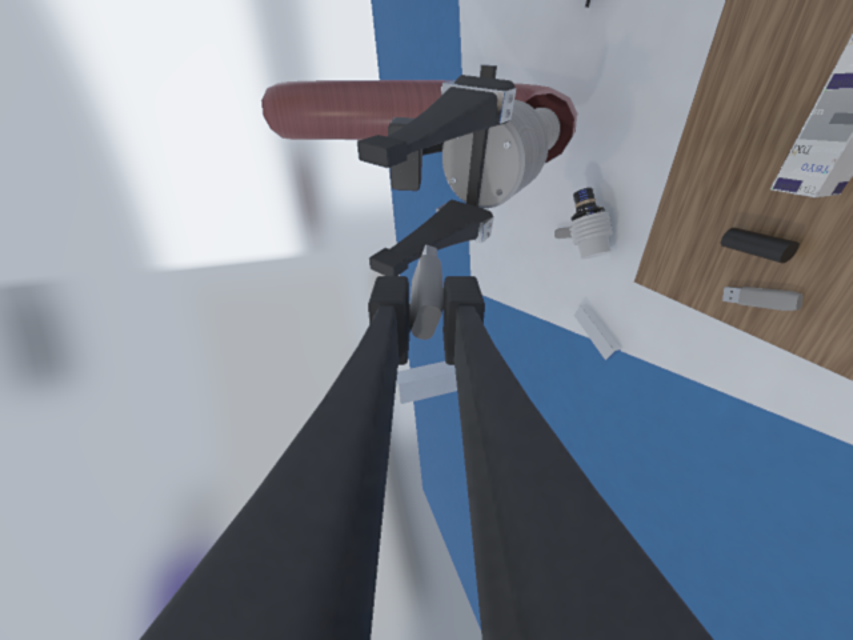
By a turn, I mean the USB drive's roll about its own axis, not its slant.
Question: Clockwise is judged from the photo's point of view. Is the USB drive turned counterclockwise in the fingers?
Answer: No
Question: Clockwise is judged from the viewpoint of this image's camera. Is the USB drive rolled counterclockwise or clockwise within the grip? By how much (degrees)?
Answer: 18.5° clockwise
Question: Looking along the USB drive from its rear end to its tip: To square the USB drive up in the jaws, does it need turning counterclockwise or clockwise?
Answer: Counterclockwise
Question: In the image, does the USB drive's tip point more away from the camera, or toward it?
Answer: Away
